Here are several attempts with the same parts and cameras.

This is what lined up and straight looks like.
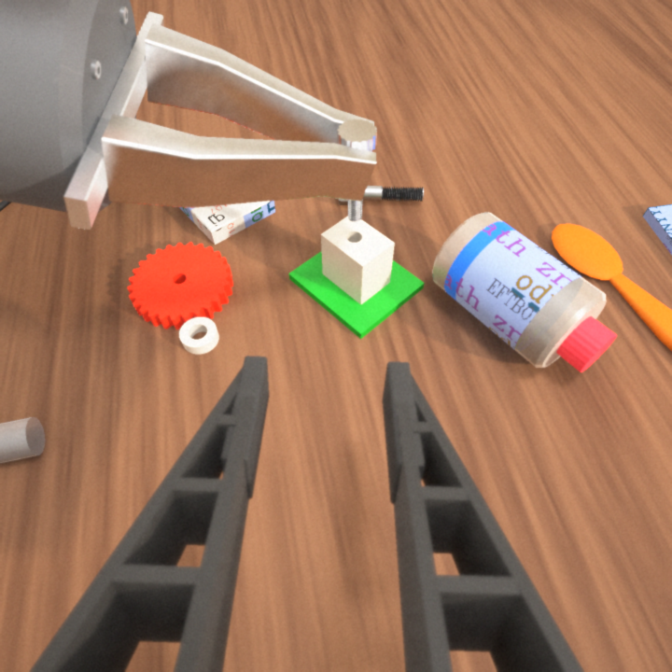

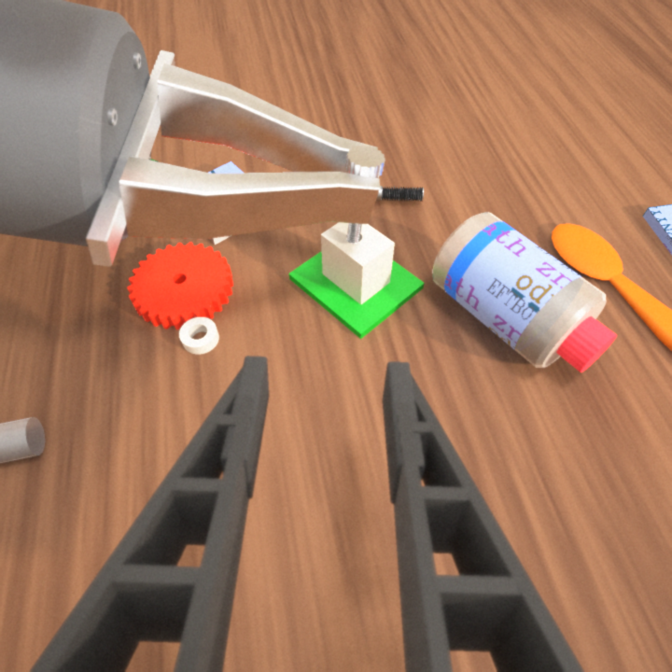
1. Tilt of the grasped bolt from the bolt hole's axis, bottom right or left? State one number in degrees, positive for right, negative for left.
-6

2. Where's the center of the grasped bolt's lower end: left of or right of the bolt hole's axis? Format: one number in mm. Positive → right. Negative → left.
-0.6

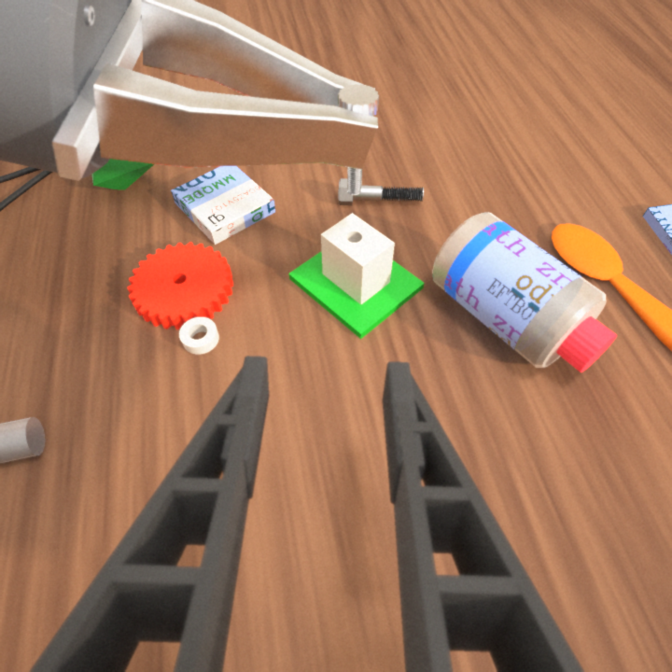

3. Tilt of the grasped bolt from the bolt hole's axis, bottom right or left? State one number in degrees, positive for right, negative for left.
-1

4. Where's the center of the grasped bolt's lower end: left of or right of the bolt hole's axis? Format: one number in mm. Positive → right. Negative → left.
-0.7

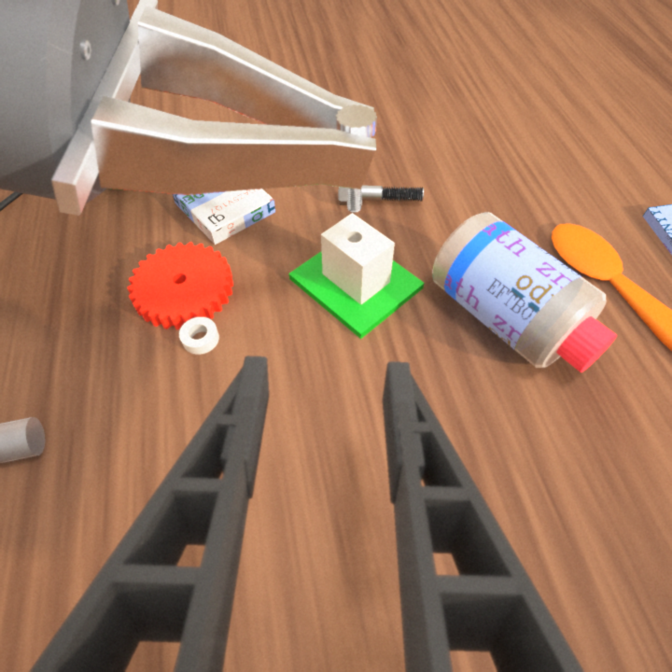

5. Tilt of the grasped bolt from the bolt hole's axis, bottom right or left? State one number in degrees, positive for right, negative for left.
0

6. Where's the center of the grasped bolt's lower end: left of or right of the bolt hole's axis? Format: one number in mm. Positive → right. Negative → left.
-0.4
